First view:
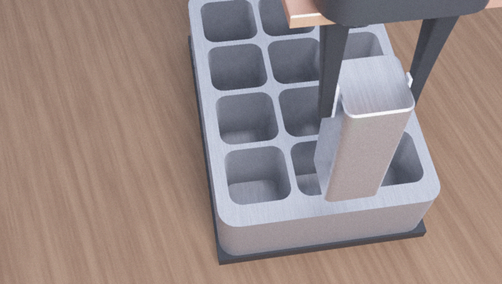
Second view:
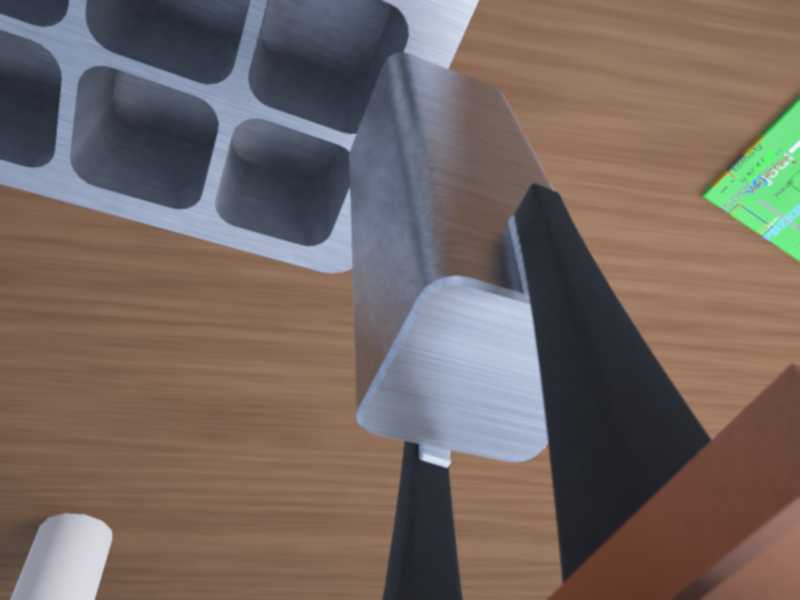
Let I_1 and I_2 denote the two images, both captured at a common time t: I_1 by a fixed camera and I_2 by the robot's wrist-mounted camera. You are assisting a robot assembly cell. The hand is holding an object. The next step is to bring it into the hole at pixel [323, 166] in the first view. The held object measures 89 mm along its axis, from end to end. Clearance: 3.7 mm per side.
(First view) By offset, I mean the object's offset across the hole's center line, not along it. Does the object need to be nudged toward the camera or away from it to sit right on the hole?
Away from it
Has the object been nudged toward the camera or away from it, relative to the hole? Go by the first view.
Toward it
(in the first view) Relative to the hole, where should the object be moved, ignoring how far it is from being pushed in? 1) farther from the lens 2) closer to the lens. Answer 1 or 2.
1
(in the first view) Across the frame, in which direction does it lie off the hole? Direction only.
right
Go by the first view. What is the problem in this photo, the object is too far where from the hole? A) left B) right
B
